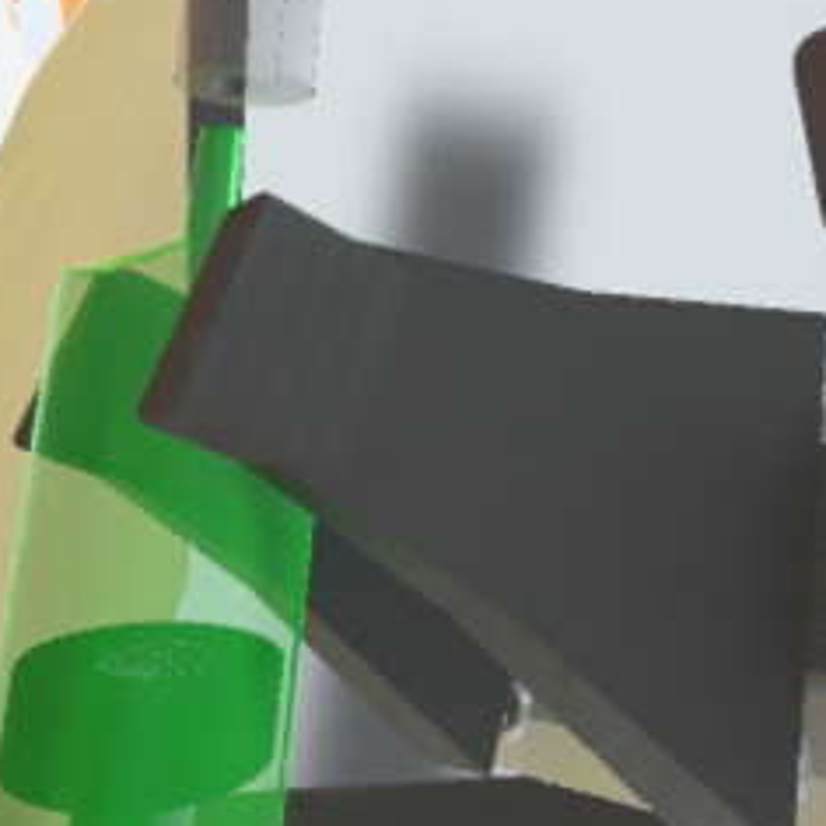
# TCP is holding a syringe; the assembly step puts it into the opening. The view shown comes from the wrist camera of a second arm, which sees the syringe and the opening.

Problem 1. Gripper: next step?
Tilt the syringe's back end 6° nearer to the camera, pivoting on its leading end. Move the syringe 1 mm to the right and 3 mm nearer to the camera. Then guide it straight in.

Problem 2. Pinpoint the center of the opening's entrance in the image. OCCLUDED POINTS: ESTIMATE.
(244, 87)

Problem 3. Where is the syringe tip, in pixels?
(222, 129)

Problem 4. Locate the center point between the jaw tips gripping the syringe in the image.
(123, 327)

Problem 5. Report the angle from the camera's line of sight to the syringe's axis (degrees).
81°

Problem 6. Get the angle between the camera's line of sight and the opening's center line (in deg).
73°

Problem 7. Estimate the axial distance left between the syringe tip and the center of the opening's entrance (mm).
3 mm

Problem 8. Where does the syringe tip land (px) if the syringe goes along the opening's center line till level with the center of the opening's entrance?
(225, 96)

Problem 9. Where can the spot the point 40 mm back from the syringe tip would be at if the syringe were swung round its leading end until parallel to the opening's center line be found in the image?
(164, 705)
